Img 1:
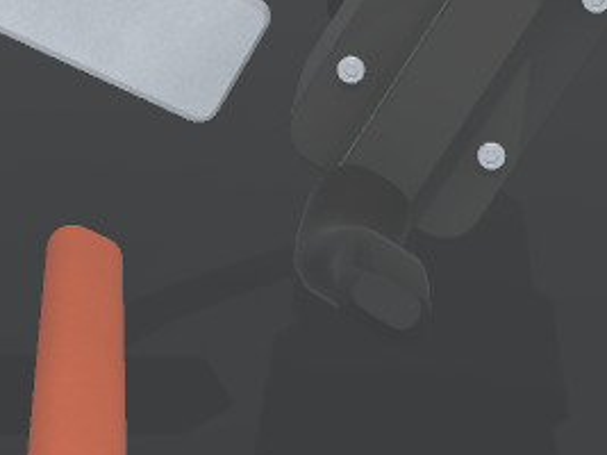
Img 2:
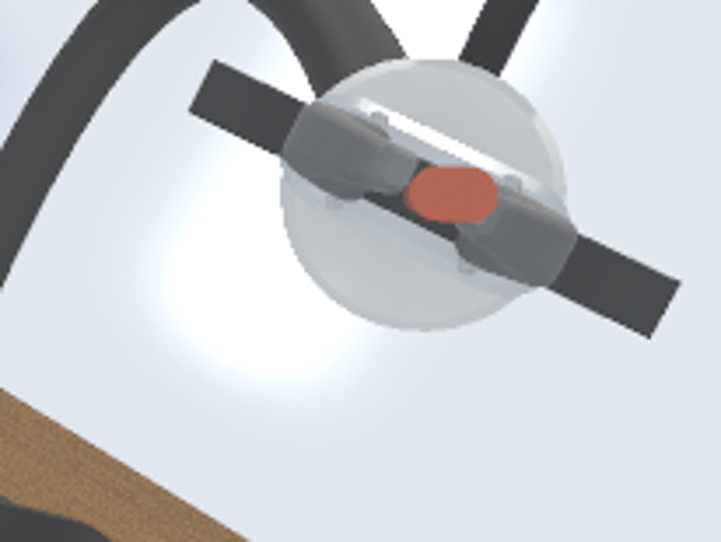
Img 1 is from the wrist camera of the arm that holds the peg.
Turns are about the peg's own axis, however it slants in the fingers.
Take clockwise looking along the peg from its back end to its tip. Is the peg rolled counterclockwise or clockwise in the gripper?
Clockwise

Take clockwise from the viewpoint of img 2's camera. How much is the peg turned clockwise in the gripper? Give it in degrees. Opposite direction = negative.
-23.5

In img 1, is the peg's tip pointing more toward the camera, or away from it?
Away
